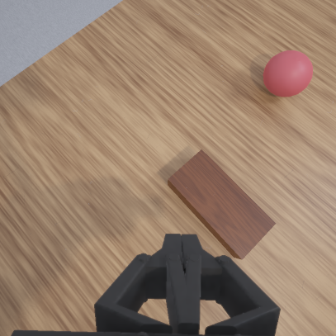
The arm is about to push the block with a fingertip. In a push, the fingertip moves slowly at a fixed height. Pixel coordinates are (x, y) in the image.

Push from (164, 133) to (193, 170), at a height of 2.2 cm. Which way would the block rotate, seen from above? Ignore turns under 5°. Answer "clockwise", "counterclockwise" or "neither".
neither

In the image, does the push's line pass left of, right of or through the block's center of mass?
Through it

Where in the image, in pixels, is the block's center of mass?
(217, 202)
